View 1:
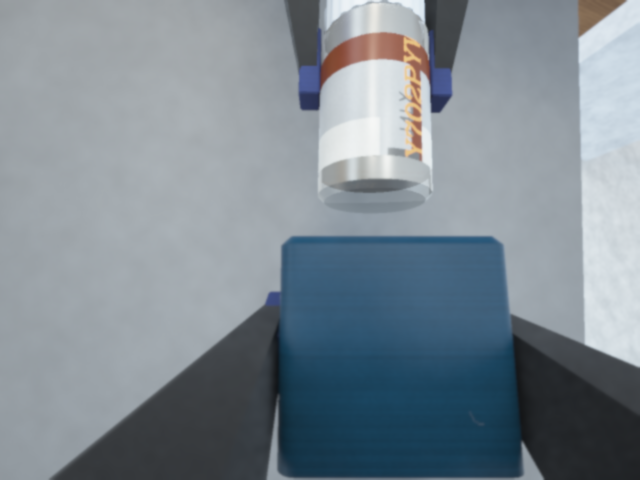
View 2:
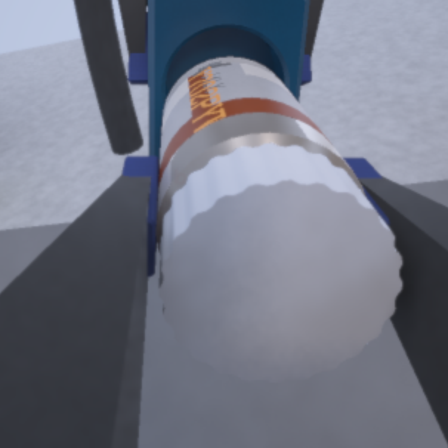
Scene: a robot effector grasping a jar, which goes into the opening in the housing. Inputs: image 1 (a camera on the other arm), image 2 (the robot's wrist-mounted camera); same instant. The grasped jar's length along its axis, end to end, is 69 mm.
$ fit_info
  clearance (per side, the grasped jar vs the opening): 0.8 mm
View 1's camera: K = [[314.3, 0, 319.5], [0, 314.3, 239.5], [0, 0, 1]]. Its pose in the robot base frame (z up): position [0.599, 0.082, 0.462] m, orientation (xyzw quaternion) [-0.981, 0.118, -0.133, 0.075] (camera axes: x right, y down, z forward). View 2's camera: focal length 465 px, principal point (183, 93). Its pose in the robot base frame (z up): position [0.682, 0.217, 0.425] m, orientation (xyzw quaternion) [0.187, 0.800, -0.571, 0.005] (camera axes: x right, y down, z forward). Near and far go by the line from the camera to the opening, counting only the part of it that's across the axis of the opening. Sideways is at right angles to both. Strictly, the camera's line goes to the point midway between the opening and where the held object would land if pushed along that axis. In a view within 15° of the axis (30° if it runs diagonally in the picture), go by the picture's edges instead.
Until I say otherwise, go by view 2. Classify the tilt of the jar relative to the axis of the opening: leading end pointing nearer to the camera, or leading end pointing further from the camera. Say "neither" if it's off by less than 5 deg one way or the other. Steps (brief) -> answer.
If it were straight, the jar would be seen about 23° from end-on
It's seen about 22° from end-on
Its tail end leans 23 - 22 = 1° nearer to the camera, so its leading end points further from the camera
Answer: neither
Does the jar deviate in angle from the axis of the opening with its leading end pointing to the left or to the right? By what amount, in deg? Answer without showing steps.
1 deg right
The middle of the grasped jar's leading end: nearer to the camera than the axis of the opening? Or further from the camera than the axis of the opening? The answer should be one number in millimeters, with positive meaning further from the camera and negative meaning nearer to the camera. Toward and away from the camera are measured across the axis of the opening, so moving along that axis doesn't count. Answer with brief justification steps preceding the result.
View 2: leading end at (227, 118), opening at (225, 88)
View 1: leading end at (373, 202), opening at (371, 251)
Let g be the gap along the axis, d the offset away from view 2's camera, and s the offset to the right in view 2
s ≈ -2.8 mm
In view 2 it looks 7.9 mm out along the axis: 0.33 g + 0.94 d + 0.03 s = 7.9
In view 1 it looks 15.8 mm out along the axis: 0.99 g - 0.1 d + 0.06 s = 15.8
Solving: g = 16.4 mm, d = 2.7 mm
Answer: 2.7
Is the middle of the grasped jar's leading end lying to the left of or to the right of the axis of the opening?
Left
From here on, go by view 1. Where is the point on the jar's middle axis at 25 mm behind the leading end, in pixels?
(373, 130)
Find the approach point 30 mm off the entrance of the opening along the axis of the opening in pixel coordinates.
(369, 158)
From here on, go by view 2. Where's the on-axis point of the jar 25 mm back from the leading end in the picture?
(238, 155)
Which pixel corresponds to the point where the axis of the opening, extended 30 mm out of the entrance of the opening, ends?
(241, 124)
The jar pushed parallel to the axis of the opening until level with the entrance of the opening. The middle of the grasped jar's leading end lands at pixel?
(220, 99)
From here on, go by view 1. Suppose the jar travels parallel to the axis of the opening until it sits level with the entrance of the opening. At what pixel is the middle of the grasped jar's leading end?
(374, 252)
